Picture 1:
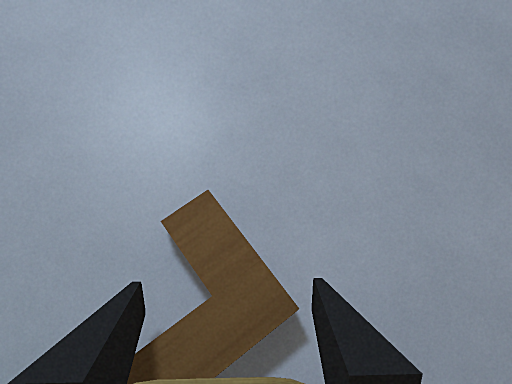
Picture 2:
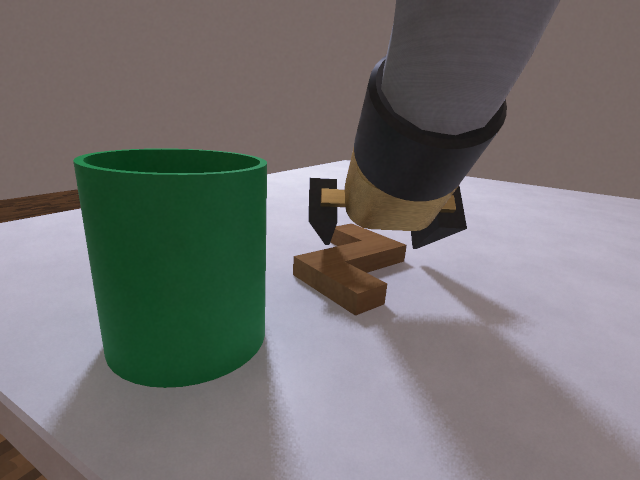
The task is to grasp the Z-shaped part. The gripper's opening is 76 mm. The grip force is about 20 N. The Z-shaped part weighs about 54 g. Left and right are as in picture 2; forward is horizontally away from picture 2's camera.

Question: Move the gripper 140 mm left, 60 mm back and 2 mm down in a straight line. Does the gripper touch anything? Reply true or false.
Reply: true
